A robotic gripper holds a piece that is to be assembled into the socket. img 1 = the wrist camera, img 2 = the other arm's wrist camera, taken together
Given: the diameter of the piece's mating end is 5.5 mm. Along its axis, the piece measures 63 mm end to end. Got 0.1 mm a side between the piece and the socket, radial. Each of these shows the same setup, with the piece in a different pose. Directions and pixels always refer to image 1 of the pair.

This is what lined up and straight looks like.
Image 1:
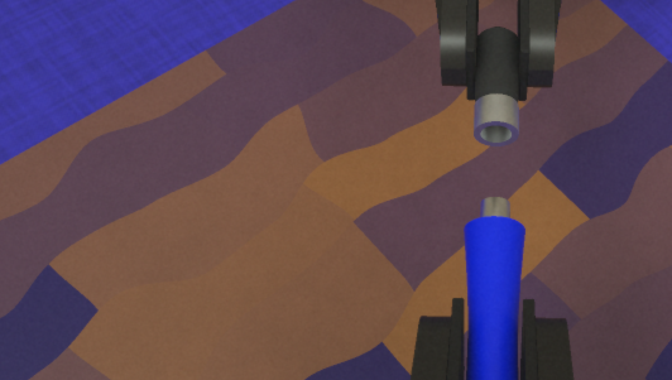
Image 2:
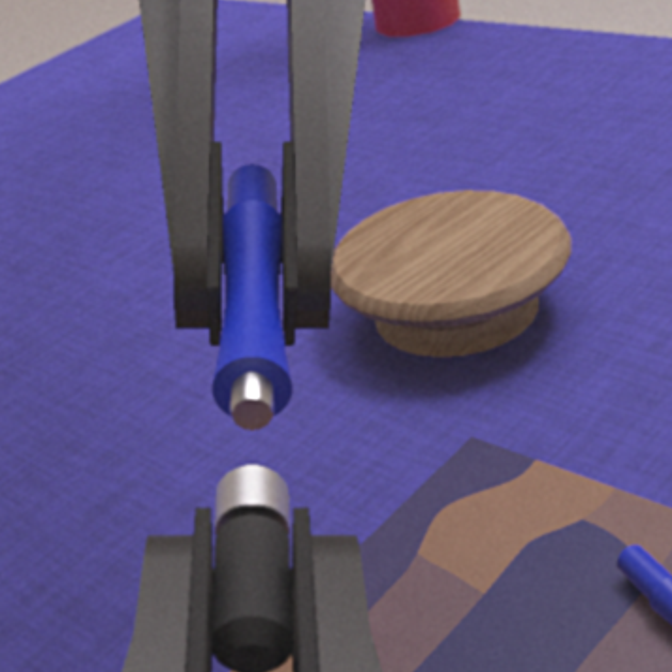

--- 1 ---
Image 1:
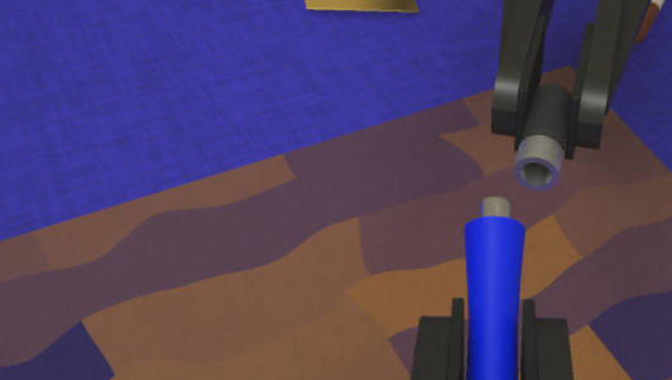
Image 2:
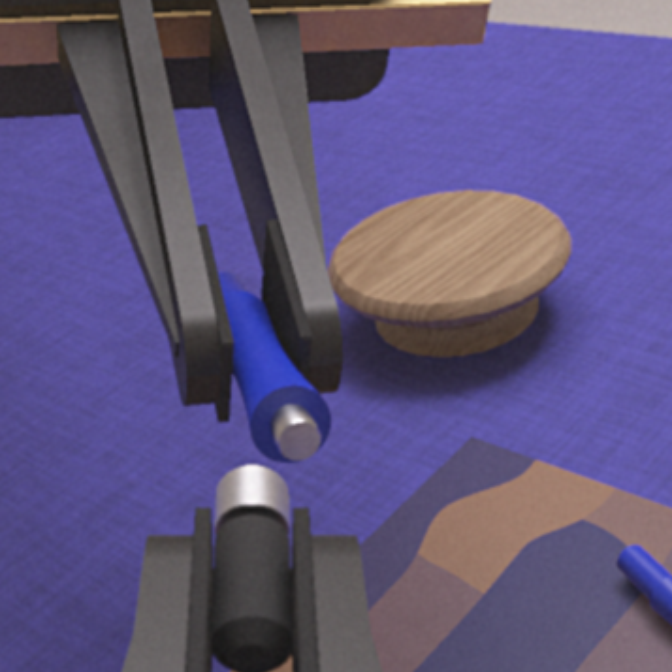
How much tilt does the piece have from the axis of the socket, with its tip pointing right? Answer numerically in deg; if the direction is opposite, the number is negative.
-12
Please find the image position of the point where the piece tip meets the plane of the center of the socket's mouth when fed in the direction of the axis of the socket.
(504, 168)
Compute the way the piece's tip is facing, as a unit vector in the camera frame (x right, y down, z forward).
[0.01, -0.82, 0.57]

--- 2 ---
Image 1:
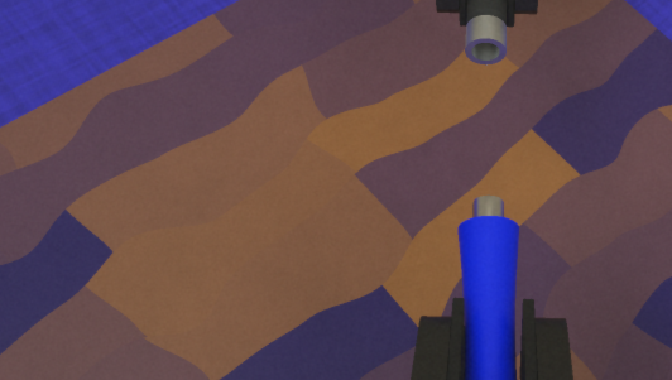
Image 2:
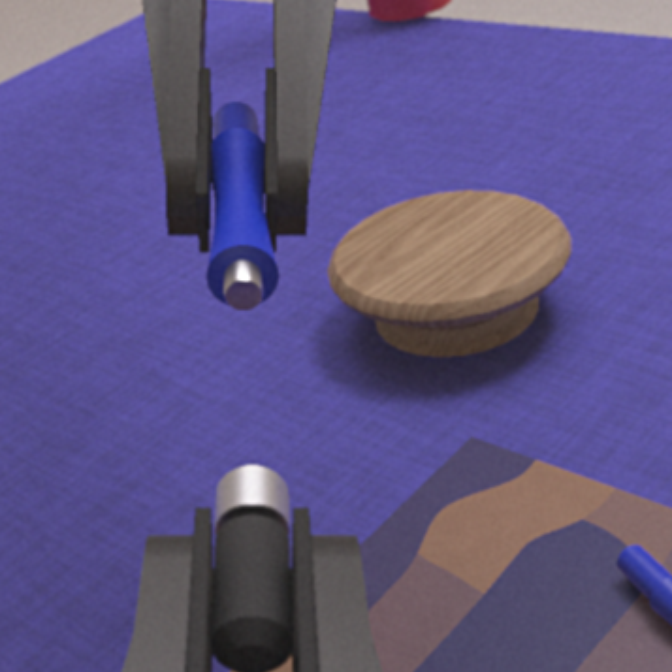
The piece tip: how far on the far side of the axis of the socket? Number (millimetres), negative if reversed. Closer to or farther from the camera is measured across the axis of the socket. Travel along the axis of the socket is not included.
-3.7
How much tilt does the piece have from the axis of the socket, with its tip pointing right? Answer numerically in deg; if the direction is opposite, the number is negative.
-2
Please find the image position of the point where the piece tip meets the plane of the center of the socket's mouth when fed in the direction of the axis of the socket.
(491, 40)
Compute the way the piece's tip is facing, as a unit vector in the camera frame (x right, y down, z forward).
[-0.02, -0.84, 0.54]

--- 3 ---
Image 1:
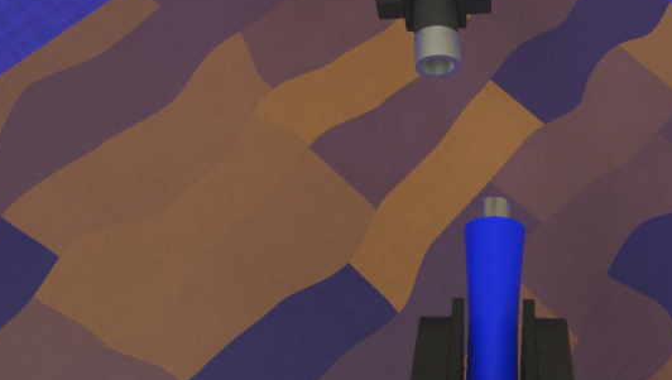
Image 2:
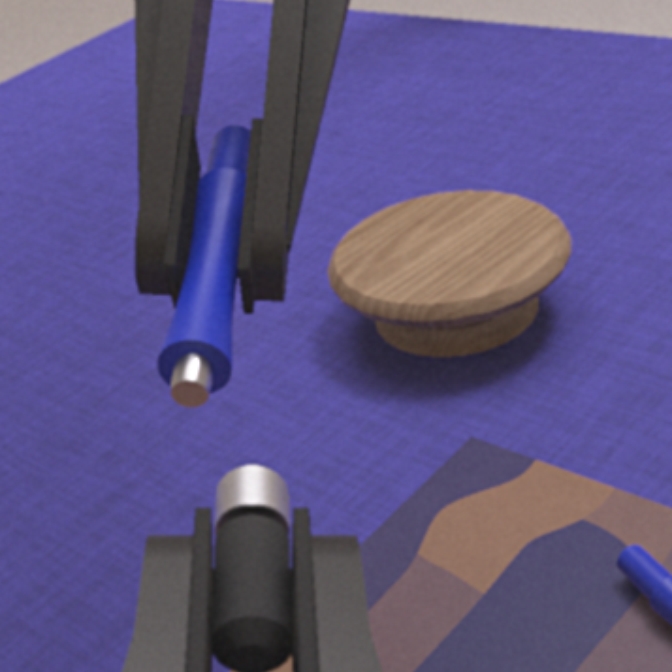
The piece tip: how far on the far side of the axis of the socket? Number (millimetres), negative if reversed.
5.2
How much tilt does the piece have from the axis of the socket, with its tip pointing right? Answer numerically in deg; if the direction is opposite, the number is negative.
5
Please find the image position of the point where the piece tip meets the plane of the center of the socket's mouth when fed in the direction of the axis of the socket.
(484, 78)
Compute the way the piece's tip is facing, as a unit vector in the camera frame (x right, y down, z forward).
[0.01, -0.82, 0.57]

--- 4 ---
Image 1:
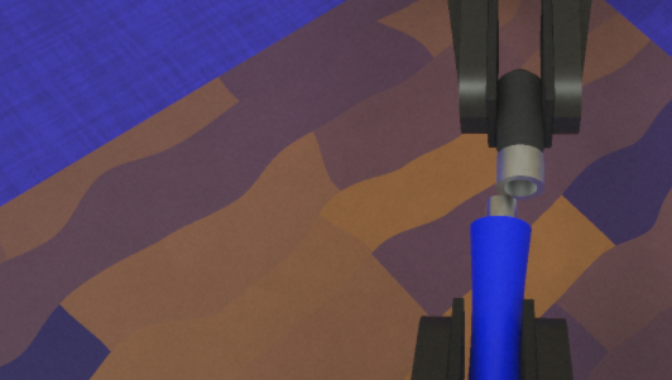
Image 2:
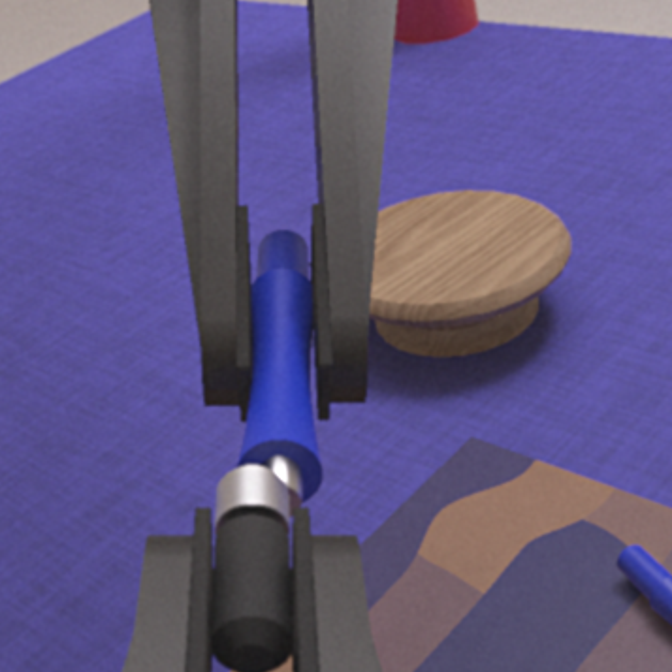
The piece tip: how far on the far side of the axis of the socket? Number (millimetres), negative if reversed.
2.5
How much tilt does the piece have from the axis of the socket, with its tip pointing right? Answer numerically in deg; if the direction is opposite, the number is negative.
2
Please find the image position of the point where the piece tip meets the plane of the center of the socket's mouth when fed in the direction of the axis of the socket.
(502, 195)
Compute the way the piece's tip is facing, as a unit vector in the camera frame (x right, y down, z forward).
[0.04, -0.85, 0.53]

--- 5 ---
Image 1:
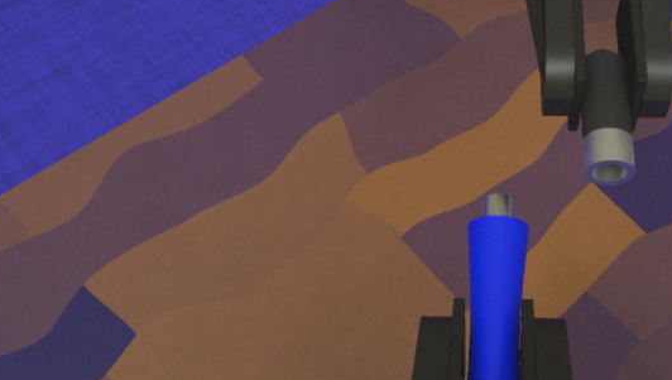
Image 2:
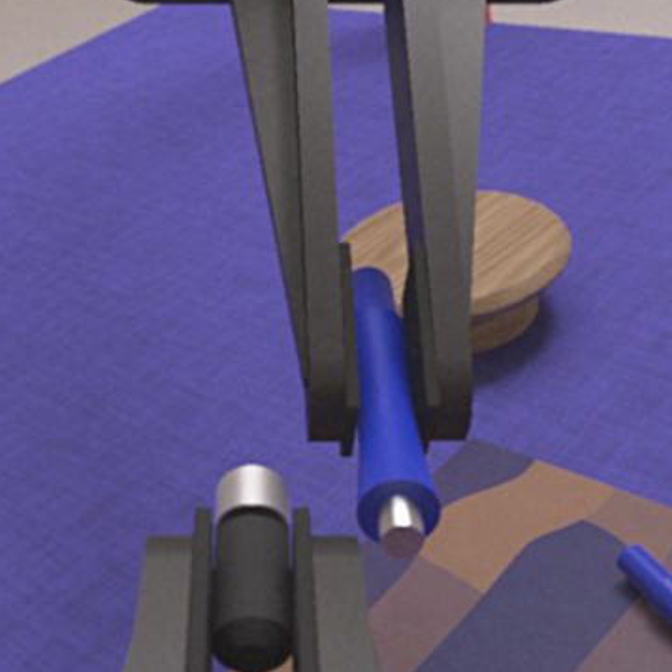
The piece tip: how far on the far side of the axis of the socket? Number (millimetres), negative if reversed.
7.1
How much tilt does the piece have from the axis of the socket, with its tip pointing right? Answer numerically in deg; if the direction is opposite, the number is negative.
1
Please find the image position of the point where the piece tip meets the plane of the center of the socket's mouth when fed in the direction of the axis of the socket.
(499, 195)
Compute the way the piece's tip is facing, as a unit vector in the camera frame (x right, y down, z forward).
[0.03, -0.86, 0.51]
